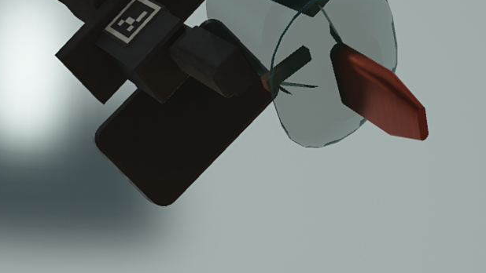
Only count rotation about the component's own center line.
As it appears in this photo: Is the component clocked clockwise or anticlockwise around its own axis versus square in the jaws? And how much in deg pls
clockwise, 10 degrees
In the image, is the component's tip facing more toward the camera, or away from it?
toward
